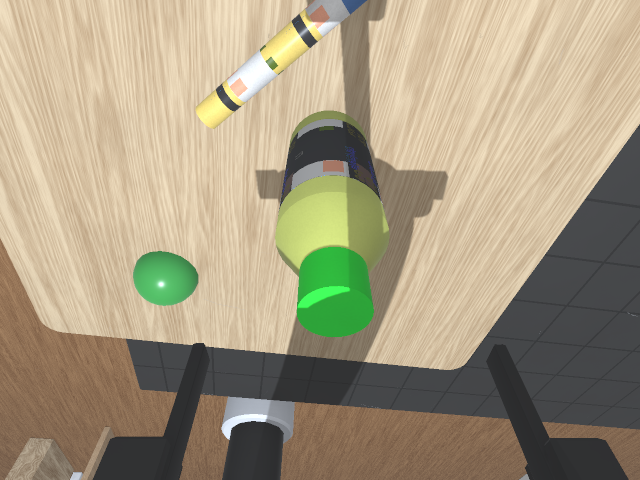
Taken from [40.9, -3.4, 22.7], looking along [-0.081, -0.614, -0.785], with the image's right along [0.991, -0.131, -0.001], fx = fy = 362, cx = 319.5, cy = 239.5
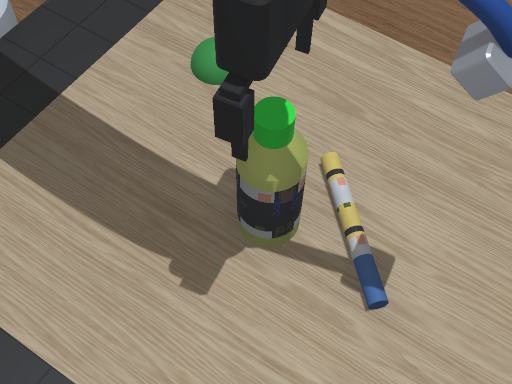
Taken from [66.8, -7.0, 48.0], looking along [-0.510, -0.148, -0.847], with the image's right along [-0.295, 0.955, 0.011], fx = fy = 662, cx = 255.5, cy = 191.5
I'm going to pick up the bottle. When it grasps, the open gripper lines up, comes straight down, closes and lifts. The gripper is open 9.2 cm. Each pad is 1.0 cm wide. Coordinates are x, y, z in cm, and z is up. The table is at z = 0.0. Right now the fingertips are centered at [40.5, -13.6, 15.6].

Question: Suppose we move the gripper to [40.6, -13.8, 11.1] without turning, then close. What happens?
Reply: It's held firmly, and lifts cleanly.

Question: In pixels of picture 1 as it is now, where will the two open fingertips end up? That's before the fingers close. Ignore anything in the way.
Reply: [237, 259] and [452, 260]
